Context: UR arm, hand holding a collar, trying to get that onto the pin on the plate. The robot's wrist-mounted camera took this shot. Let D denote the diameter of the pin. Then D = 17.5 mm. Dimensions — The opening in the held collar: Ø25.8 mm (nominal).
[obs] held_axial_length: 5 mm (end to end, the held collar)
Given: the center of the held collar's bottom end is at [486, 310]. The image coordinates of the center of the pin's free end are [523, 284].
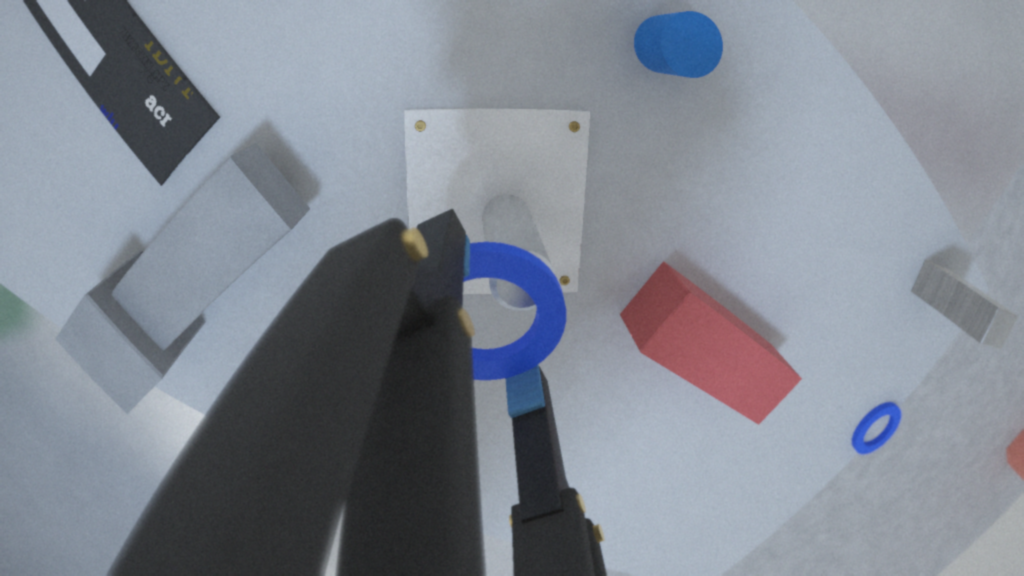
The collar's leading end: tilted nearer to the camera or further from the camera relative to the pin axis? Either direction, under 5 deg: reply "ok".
Nearer
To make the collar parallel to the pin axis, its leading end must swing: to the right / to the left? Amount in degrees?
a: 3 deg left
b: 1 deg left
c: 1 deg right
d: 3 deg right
a
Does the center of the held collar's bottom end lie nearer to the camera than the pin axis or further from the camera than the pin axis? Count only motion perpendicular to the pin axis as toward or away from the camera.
Further
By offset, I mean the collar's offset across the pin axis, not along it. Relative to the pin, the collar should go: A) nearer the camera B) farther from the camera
A
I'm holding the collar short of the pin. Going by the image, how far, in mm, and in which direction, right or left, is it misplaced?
10.5 mm, left
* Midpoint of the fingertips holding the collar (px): [488, 311]
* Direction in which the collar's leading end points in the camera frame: [-0.06, -0.55, 0.83]
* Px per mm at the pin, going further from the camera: 3.5
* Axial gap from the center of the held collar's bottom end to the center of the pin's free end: 4.7 mm
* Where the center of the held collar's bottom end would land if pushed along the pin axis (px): [485, 301]
